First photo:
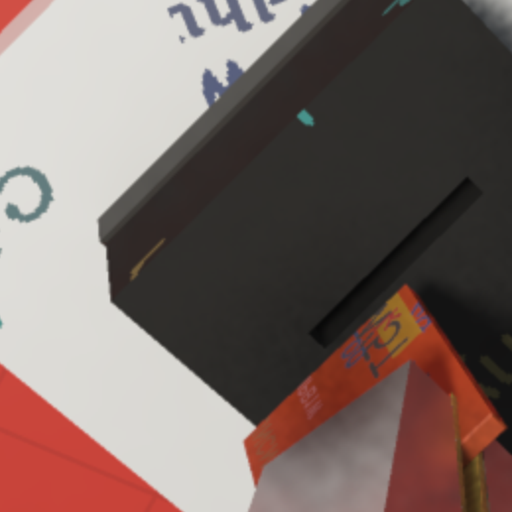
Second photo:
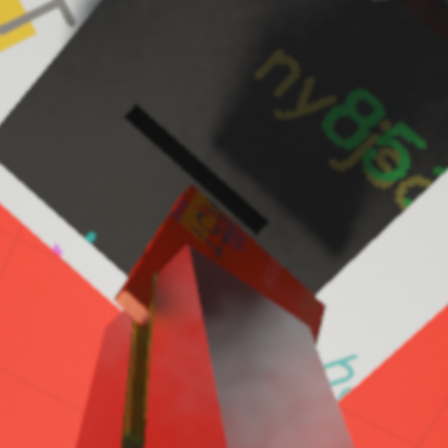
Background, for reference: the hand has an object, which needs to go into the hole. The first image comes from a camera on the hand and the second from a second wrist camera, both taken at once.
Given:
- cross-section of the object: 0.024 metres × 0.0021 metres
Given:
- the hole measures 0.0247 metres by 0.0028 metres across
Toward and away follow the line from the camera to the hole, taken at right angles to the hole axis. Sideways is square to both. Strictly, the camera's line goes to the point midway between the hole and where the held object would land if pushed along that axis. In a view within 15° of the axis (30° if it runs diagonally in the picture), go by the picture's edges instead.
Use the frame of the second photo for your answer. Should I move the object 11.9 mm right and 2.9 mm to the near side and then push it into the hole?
No. That move goes the wrong way. Move the object 11.9 mm left and 2.9 mm to the near side. Then slide it straight in.
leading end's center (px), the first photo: (330, 368)
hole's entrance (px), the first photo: (395, 263)
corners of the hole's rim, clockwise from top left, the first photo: (307, 333), (467, 176), (484, 193), (325, 349)
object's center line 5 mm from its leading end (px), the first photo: (339, 387)
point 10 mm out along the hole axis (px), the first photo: (417, 294)
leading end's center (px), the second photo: (254, 249)
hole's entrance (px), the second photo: (196, 169)
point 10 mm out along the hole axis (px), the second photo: (179, 195)
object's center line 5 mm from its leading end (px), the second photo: (247, 264)
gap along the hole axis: 7.5 mm
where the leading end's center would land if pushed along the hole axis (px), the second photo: (263, 227)
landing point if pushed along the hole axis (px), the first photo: (318, 341)
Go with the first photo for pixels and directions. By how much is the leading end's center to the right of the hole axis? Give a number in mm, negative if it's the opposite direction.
-11.6
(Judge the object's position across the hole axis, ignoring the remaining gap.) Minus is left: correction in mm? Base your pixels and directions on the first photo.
11.6 mm
